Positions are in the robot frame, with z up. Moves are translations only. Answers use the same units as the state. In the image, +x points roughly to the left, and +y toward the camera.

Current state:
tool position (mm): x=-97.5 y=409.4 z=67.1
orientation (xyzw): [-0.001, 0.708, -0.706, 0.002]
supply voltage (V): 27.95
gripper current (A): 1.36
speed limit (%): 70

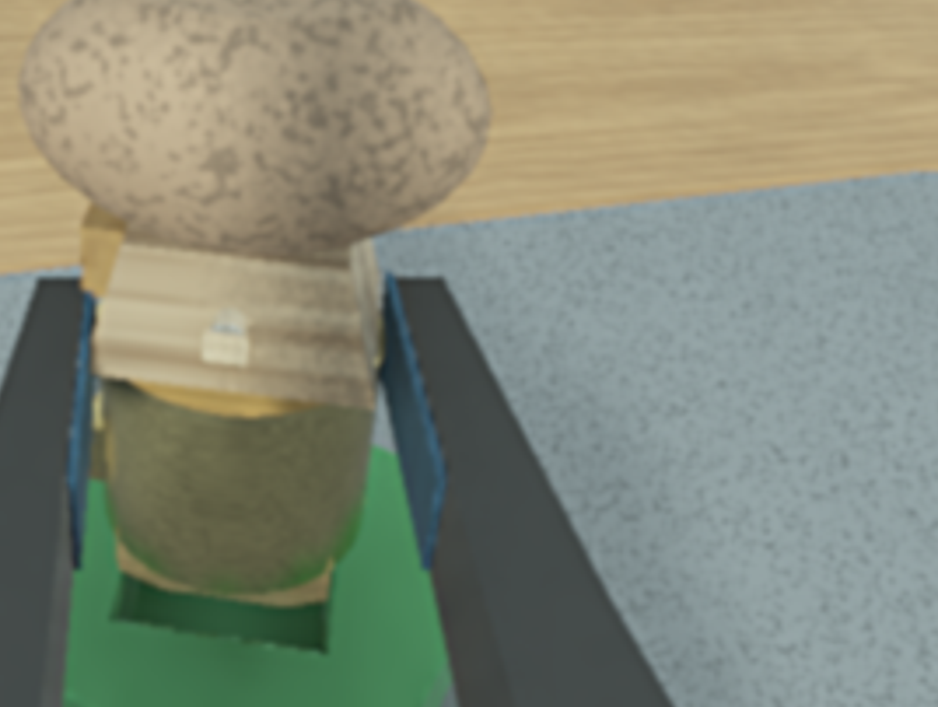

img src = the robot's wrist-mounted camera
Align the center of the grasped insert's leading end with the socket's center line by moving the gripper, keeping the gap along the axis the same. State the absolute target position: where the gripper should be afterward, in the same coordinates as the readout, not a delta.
x=-97.3 y=409.2 z=67.1
